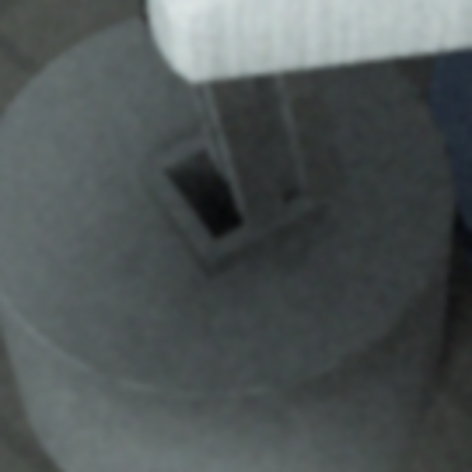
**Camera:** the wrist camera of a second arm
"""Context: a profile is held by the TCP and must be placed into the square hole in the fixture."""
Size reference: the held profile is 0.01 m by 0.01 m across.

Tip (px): (277, 171)
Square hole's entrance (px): (232, 182)
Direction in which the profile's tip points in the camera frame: [0.12, 0.42, 0.90]
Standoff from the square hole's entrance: 11.5 mm
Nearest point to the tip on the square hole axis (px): (226, 113)
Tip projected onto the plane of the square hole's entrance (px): (280, 238)
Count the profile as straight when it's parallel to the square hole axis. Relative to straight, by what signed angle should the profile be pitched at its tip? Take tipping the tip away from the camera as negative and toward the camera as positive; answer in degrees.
+5°
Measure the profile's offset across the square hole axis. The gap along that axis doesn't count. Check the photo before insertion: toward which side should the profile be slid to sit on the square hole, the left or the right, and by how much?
The left, 4.6 mm
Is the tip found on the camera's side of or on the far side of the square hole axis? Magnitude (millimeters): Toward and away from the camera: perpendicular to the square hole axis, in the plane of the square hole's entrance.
Camera's side, 7.4 mm
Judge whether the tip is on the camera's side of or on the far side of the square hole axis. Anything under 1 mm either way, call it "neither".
Camera's side
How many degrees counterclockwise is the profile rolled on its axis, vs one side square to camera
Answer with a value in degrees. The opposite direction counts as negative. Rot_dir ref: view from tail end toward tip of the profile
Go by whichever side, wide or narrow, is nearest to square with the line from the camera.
13
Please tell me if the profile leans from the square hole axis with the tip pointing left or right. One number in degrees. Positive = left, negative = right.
-6
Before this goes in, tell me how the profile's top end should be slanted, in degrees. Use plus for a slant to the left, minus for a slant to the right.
-6°
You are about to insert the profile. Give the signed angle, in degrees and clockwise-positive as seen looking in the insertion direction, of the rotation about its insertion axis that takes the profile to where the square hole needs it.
-8°
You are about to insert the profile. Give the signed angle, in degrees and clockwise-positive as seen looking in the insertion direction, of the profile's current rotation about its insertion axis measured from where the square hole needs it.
+8°
